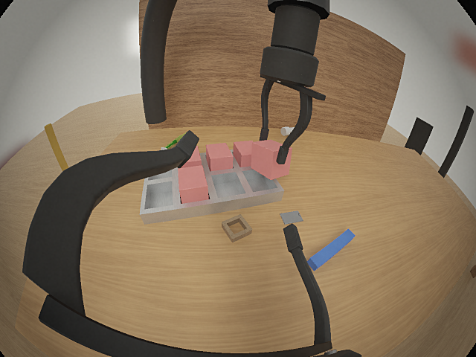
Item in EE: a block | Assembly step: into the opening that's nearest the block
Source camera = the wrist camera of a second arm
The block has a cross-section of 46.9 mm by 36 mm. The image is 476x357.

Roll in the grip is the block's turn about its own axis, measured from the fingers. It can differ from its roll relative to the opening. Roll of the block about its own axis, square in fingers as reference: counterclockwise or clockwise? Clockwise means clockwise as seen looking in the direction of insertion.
counterclockwise
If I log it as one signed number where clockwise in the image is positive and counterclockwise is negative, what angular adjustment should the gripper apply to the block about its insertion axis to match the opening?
14°
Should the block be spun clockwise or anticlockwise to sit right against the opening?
clockwise
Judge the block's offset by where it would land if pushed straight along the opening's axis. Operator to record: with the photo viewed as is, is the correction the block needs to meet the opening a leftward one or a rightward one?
Leftward
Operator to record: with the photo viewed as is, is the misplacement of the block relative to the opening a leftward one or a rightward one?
Rightward
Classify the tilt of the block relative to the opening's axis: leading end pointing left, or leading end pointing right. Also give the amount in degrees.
5° right
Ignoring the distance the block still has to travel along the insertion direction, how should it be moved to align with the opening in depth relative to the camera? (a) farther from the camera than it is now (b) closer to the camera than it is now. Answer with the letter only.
b
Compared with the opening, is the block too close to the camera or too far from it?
Too far
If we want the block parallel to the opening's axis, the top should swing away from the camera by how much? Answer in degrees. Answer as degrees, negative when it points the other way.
-10
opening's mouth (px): (259, 179)
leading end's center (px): (269, 171)
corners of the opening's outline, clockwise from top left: (242, 171), (264, 168), (277, 187), (253, 192)
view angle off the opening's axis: 52°
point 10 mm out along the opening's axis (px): (260, 173)
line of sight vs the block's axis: 66°
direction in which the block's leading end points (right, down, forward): [0.00, 0.87, 0.49]
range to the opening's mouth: 27.4 cm
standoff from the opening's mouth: 12 mm
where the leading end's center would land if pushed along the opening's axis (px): (268, 177)
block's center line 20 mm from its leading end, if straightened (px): (271, 160)
